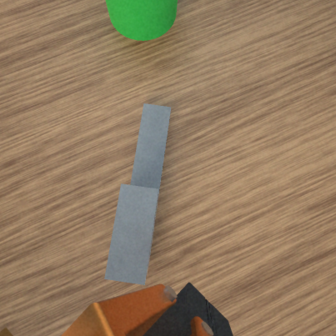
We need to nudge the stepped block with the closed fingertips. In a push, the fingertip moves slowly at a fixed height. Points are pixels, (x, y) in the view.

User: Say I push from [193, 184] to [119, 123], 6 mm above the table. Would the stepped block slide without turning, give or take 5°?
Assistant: No
